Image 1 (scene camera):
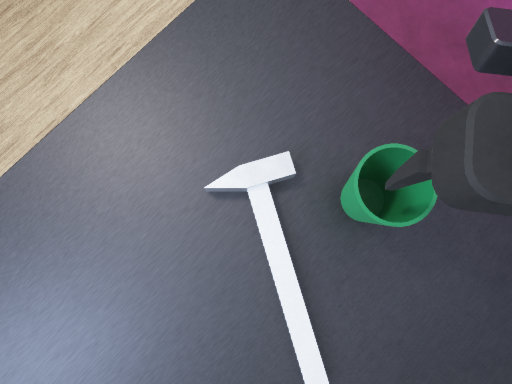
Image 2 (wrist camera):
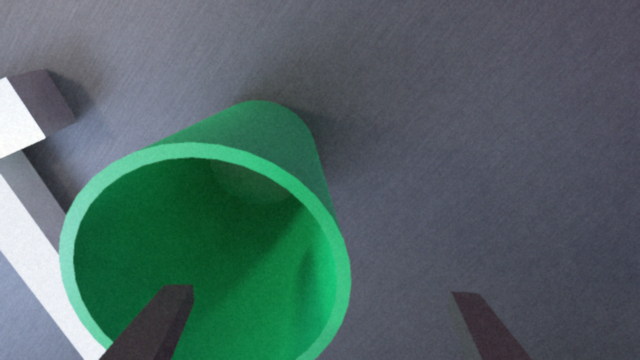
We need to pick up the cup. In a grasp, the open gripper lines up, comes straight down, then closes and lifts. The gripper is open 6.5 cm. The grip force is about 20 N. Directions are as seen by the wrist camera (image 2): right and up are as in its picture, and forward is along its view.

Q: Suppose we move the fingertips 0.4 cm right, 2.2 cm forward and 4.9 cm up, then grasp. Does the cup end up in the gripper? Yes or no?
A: No

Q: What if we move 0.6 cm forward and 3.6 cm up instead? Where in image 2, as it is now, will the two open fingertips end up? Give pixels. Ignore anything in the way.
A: (200, 152) and (442, 158)

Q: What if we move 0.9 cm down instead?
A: (193, 326) and (448, 333)

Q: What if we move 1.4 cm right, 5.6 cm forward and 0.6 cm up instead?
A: (271, 240) and (444, 245)

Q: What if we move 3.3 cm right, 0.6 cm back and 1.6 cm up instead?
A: (321, 232) and (591, 239)

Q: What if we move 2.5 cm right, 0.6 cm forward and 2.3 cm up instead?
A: (291, 201) and (535, 208)

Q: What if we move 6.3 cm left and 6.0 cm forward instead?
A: (73, 254) and (241, 259)

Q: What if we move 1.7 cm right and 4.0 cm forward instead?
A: (276, 263) and (465, 268)
